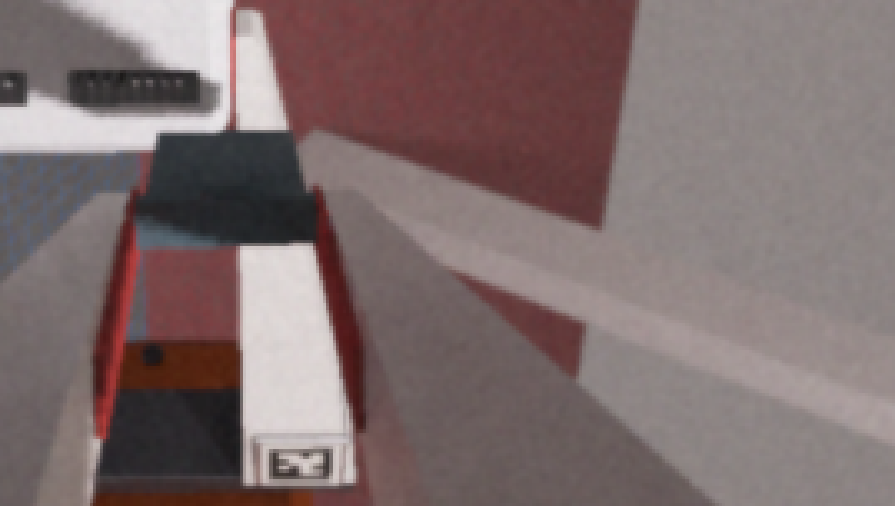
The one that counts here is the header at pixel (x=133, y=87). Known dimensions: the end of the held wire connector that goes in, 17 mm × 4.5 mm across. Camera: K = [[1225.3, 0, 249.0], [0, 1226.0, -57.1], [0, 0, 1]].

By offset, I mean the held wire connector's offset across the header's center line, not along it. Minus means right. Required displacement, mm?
12.6 mm
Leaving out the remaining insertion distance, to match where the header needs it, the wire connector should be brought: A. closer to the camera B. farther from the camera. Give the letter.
A
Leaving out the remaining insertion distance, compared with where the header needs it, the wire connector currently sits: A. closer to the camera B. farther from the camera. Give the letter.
B
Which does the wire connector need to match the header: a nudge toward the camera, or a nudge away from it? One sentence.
It needs a nudge toward the camera.
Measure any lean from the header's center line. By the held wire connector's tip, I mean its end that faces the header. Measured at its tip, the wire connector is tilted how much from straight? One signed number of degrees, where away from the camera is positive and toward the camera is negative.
+12°
